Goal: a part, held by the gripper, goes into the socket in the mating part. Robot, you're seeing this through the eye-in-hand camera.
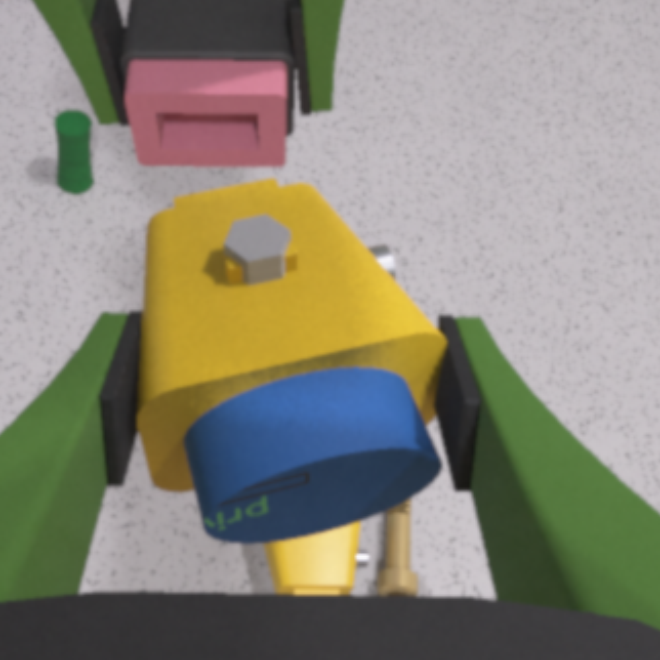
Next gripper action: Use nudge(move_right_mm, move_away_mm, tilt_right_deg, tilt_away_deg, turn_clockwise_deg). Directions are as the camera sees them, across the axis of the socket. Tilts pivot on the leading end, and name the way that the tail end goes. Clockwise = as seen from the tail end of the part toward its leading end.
nudge(-3.8, 3.6, -15, 12, 0)
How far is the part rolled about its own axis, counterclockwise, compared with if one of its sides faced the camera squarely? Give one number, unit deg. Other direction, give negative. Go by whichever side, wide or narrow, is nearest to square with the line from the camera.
-10
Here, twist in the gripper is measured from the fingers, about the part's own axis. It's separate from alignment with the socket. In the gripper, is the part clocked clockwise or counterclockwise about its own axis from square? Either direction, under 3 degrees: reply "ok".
ok
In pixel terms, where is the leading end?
(225, 206)
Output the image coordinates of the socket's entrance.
(208, 132)
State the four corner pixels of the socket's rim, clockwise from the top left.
(155, 112), (258, 114), (259, 150), (161, 149)
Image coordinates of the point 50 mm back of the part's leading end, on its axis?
(313, 461)
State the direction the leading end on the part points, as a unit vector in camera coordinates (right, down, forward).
[-0.26, -0.73, 0.64]
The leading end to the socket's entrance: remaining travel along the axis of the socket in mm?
18.6 mm
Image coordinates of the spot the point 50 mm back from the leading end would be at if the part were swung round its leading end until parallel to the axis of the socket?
(208, 502)
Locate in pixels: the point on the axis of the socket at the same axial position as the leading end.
(202, 217)
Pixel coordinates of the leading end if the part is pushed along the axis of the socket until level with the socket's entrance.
(230, 119)
